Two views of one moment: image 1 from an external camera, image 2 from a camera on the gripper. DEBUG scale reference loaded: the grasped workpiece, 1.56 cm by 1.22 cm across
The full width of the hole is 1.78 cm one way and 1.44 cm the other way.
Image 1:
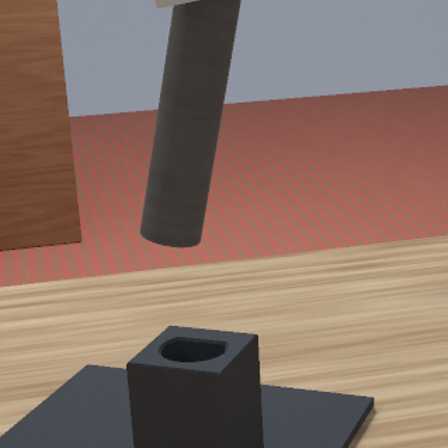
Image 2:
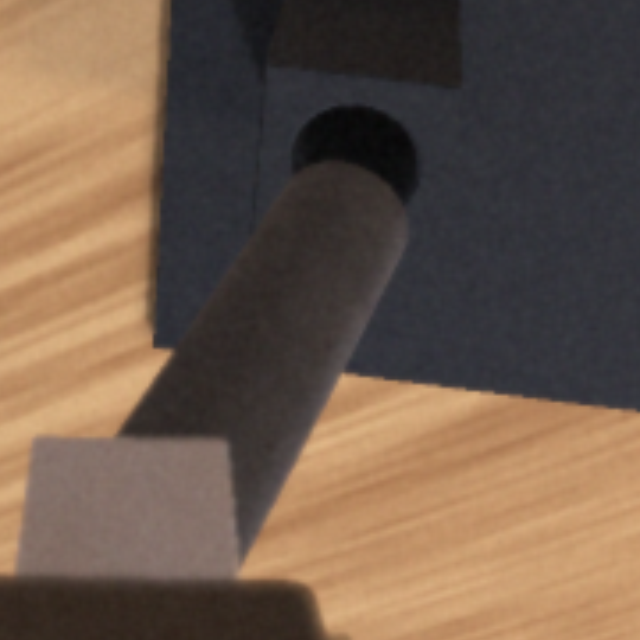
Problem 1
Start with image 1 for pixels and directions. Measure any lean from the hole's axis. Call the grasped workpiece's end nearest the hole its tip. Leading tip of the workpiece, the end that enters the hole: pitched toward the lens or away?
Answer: Away

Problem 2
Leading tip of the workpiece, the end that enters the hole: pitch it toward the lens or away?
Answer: Toward the lens

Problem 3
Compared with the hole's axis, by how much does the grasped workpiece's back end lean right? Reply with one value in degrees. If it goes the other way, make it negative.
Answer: +13

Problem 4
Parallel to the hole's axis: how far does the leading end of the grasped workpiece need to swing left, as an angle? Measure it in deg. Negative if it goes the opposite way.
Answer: -13

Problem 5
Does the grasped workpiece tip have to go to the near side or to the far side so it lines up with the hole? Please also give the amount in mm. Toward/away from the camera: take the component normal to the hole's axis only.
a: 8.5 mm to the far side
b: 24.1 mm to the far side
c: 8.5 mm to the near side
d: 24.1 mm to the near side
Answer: a

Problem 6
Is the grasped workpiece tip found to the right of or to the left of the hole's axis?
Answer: Left

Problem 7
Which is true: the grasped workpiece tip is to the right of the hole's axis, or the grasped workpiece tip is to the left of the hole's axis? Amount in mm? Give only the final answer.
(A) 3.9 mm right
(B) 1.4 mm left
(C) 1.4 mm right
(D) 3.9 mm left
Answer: D

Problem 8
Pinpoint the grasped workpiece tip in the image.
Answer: (170, 236)

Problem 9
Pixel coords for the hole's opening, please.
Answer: (193, 347)

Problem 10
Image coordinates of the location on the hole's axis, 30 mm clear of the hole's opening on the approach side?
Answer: (186, 243)

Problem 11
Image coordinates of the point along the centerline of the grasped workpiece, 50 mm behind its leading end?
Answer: (201, 42)

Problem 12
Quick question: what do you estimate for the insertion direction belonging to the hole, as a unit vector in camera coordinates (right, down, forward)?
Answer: [0.03, 0.94, 0.35]

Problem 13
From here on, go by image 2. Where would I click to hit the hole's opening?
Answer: (353, 164)

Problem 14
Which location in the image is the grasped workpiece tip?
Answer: (342, 222)

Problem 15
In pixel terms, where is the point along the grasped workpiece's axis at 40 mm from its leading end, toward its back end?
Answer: (221, 426)

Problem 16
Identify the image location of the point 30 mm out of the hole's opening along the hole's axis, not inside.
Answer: (338, 270)

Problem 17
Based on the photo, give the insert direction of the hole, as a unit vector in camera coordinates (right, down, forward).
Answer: [0.19, -0.48, 0.86]

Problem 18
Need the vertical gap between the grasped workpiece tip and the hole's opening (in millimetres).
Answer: 35.1 mm

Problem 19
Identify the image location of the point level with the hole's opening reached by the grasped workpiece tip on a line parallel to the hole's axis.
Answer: (359, 103)

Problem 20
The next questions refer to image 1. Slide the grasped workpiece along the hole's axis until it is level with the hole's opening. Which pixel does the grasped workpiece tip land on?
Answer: (180, 361)
